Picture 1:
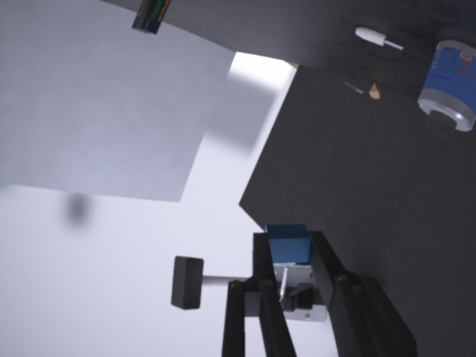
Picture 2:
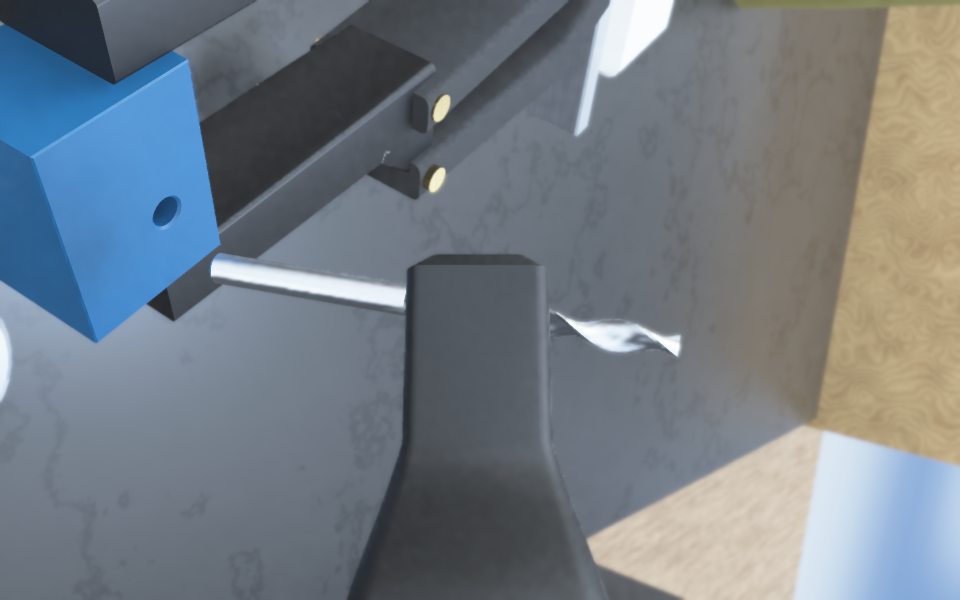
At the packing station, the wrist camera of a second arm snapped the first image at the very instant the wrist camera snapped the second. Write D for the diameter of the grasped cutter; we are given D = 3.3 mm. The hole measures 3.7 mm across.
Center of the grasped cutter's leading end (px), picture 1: [287, 266]
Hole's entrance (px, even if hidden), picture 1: [290, 257]
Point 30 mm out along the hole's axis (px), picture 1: [286, 289]
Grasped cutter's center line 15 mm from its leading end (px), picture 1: [283, 285]
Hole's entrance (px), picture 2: [167, 212]
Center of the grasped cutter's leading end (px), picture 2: [215, 267]
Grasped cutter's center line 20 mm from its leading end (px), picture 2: [392, 297]
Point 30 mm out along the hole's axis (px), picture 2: [379, 336]
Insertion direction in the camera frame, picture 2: [-0.84, -0.45, 0.31]
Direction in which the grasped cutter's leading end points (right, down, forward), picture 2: [-0.96, -0.16, 0.21]
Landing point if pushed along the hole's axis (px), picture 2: [144, 225]
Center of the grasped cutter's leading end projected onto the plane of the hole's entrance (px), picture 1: [288, 254]
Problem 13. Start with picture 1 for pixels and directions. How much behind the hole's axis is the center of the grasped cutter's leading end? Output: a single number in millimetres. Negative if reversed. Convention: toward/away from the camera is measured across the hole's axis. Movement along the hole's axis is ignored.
3.1
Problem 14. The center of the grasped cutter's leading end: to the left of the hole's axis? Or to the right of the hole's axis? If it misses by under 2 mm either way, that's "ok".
ok
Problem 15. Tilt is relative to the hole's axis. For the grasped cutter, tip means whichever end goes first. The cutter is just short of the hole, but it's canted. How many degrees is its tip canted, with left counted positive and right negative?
-3°
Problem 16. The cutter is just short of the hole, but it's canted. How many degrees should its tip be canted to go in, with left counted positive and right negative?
+3°
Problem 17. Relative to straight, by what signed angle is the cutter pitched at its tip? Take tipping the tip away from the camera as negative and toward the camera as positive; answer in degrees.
-19°
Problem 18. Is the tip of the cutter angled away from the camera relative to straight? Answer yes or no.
yes
